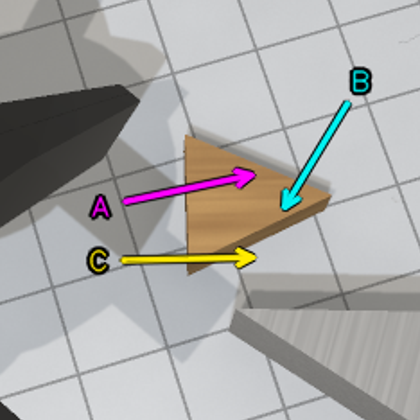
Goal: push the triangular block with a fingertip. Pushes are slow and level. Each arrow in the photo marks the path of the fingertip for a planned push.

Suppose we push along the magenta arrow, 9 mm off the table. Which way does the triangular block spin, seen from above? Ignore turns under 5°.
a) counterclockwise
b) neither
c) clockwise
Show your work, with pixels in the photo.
The push goes from (125, 201) to (251, 175).
In the photo, it goes mostly right.
The center of mass is at (233, 204).
The push's line passes above the center of mass.
Pushing right, above the center of mass, turns it clockwise.
Answer: c
